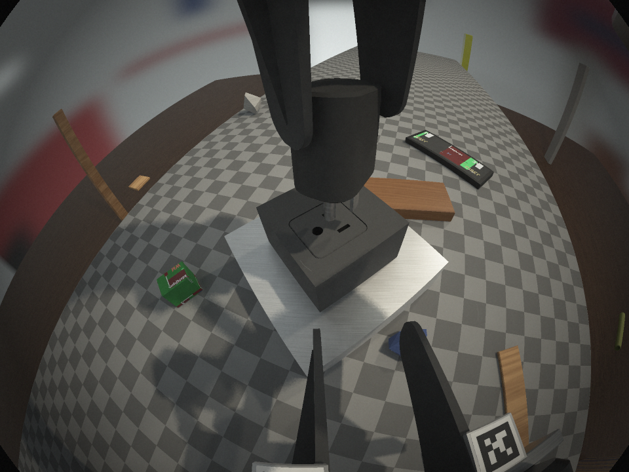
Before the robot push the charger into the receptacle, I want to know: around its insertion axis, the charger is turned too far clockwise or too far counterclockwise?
Too far counterclockwise
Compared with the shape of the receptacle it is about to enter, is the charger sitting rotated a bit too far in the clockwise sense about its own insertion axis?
No
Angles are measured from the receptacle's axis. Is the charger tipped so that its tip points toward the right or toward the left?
Its tip points toward the left.
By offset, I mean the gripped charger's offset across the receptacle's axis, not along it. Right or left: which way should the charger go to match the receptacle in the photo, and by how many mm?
Left, 4.1 mm
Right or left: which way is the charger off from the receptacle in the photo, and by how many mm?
Right, 4.1 mm
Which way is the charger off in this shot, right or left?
It's off to the right.
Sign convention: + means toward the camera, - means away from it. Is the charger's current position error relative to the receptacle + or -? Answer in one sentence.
The error is +.
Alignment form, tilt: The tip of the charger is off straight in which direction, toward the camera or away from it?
The tip is off straight by 7° toward the camera.
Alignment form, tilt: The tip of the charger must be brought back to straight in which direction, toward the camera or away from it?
The tip must be brought back 7° away from the camera.
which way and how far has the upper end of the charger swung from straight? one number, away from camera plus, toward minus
+7°
